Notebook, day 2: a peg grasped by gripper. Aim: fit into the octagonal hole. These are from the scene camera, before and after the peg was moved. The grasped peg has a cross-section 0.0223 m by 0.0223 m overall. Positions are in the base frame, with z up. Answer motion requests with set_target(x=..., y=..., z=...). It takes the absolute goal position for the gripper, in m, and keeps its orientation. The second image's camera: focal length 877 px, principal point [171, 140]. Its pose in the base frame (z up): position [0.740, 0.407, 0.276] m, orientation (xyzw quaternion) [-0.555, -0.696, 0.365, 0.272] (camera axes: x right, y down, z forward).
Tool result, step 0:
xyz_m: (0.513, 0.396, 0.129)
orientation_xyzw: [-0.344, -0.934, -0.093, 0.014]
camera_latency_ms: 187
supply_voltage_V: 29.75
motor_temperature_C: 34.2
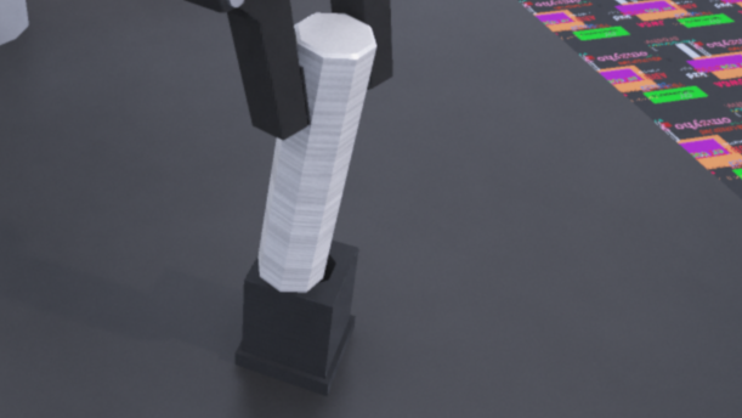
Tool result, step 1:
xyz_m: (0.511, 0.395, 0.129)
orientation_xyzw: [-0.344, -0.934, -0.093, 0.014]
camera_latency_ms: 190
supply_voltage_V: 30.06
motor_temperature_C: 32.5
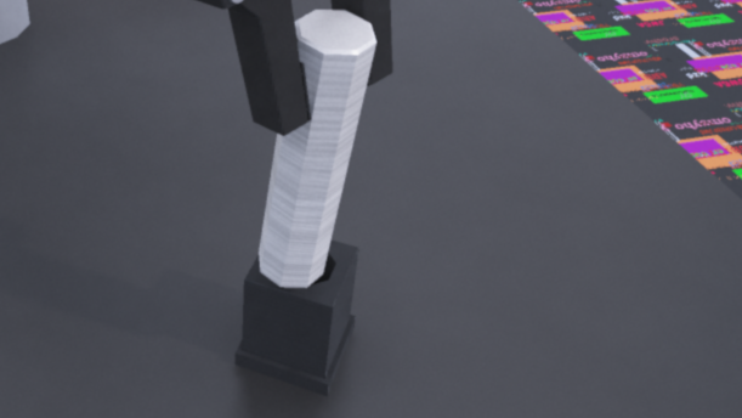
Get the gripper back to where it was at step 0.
set_target(x=0.513, y=0.396, z=0.129)
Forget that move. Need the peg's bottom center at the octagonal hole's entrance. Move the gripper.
set_target(x=0.502, y=0.399, z=0.122)
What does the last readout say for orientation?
[-0.344, -0.934, -0.093, 0.014]
